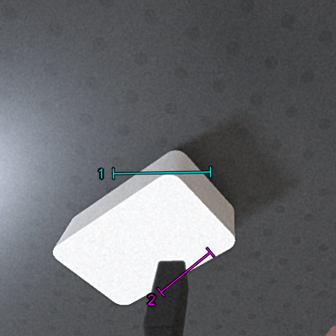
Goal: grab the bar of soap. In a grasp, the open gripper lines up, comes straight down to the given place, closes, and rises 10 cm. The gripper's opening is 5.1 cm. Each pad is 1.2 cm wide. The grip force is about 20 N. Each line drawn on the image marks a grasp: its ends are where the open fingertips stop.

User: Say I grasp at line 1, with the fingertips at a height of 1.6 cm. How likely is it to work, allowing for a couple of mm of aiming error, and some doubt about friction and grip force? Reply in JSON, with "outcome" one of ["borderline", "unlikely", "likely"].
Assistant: {"outcome": "unlikely"}
